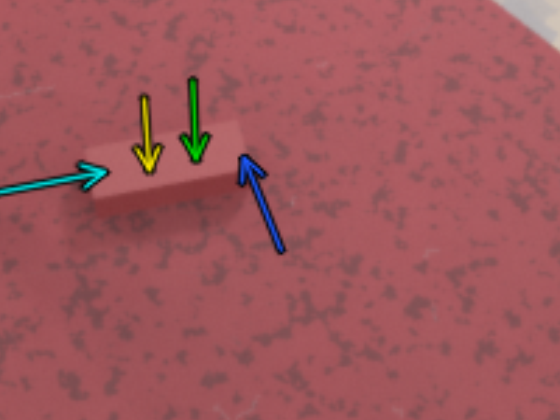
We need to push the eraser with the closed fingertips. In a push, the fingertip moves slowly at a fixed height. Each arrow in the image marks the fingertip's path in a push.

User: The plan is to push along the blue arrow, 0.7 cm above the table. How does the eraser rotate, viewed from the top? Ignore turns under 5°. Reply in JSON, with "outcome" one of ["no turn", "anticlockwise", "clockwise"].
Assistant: {"outcome": "anticlockwise"}
